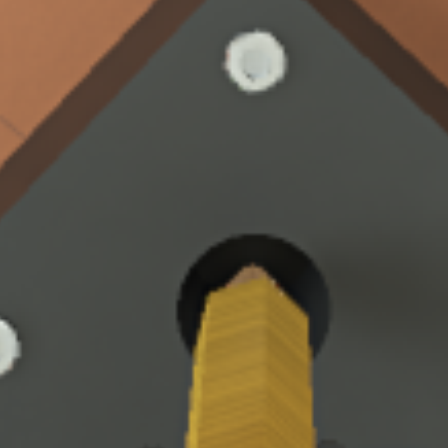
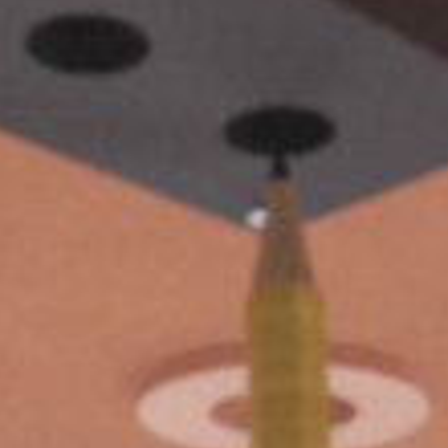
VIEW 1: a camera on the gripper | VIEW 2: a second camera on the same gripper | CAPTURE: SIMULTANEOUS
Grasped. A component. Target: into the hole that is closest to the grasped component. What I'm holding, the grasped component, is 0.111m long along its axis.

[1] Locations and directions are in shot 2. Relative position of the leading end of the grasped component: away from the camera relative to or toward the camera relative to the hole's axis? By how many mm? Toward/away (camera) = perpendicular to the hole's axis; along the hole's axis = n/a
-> 3.2 mm away
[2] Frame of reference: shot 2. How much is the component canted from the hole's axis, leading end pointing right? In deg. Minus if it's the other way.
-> -1
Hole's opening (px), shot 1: [253, 310]
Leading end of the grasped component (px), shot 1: [253, 266]
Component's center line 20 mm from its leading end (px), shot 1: [251, 357]
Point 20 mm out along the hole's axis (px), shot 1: [257, 411]
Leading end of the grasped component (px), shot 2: [278, 148]
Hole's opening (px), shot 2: [279, 132]
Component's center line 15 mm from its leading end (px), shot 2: [284, 294]
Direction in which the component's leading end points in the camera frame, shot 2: [-0.02, -0.88, 0.48]
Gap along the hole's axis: 0.2 mm
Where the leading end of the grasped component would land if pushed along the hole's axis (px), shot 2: [278, 147]
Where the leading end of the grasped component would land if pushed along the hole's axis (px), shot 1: [253, 265]
